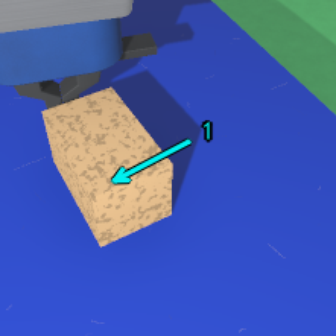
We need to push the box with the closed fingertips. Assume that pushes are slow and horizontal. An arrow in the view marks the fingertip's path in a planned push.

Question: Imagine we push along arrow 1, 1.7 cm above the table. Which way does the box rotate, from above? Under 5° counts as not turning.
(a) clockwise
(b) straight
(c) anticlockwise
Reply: a
